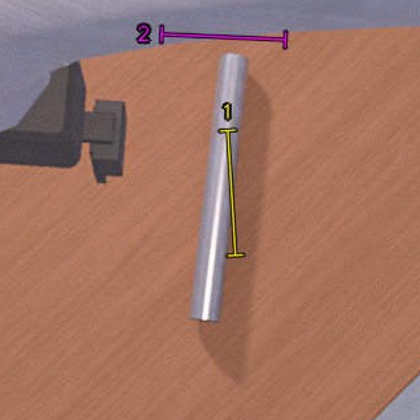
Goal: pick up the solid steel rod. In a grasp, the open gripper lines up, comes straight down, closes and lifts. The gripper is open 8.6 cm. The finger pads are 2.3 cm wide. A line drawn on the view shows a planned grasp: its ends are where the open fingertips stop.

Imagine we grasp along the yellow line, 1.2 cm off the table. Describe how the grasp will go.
A finger hits the solid steel rod on the way in.
